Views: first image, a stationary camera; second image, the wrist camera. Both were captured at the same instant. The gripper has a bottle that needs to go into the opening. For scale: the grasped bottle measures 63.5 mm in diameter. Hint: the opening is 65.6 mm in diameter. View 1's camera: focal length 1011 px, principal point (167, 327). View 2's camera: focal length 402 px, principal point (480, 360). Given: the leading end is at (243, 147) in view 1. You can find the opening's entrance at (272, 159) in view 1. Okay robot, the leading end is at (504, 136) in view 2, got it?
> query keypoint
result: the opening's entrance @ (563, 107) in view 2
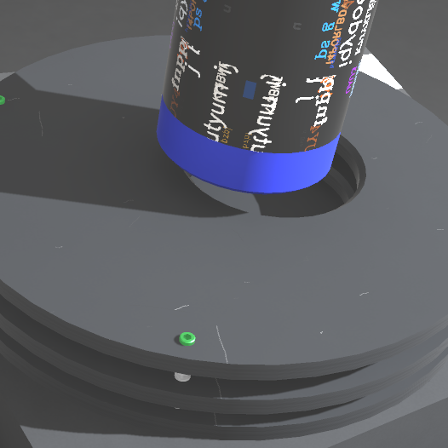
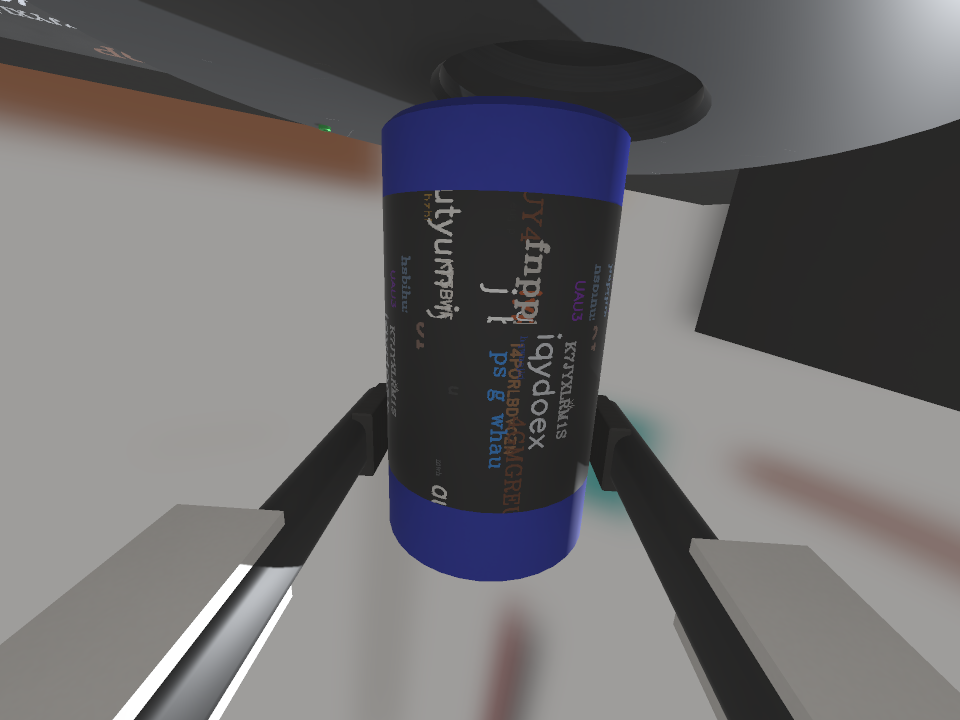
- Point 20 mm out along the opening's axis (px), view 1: (281, 113)
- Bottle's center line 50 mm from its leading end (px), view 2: (494, 323)
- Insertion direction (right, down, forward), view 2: [0.12, -0.95, -0.28]
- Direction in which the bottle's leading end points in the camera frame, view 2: [0.04, -0.96, -0.27]
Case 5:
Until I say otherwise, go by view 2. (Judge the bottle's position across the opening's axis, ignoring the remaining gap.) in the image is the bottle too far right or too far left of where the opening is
too far left
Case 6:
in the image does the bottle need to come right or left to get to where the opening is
right
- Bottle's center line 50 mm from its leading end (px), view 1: (272, 14)
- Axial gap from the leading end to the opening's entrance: 9.2 mm
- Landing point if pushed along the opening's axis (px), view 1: (240, 169)
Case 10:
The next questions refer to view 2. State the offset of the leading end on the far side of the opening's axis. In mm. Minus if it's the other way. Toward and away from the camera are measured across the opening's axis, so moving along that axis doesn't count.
-2.6
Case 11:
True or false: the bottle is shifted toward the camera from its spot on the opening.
True
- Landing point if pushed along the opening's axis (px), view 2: (509, 97)
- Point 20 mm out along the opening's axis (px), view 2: (550, 188)
